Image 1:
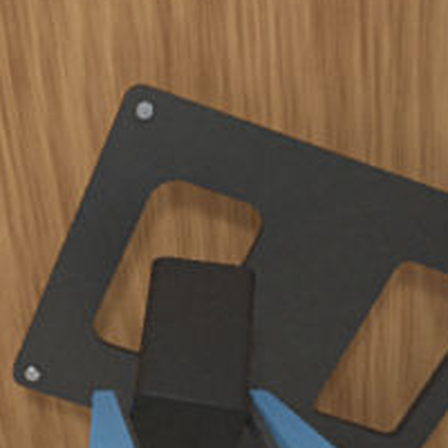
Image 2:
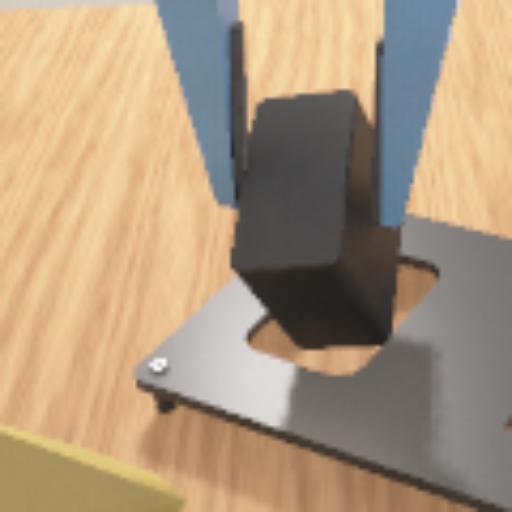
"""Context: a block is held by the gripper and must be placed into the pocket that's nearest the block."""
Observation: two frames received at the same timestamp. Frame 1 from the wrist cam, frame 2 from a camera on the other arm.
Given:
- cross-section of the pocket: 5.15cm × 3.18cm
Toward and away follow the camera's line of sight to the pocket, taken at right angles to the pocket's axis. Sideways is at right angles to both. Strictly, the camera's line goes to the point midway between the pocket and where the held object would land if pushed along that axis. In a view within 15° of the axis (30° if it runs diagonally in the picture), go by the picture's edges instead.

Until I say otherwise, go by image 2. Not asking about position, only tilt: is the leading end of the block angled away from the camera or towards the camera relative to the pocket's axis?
Away
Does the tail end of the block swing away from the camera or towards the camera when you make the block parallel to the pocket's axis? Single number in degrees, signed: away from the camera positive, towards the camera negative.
+25
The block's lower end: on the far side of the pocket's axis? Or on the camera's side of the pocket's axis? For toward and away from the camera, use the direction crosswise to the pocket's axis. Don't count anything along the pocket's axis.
Camera's side
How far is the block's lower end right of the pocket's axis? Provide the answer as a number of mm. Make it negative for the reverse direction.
+1.7
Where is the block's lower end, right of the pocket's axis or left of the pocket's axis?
Right
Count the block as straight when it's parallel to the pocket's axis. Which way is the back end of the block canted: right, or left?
It's canted left.
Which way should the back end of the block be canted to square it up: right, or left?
It should be canted right.
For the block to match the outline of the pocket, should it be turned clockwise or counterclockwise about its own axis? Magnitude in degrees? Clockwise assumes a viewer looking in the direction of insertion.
19° clockwise
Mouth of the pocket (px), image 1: x=175, y=278
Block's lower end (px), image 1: x=192, y=313
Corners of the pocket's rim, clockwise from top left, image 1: x=160, y=173, x=273, y=212, x=189, y=373, x=85, y=339
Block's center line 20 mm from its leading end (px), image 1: x=186, y=379
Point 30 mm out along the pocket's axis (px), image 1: x=195, y=330
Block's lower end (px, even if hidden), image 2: x=350, y=265
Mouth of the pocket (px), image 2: x=346, y=304
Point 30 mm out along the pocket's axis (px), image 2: x=339, y=199
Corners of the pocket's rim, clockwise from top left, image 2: x=233, y=344, x=342, y=238, x=449, y=267, x=350, y=381
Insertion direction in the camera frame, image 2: [0.03, 0.82, 0.58]
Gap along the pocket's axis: 14.1 mm
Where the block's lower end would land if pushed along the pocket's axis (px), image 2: x=353, y=313
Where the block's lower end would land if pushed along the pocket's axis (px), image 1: x=183, y=290
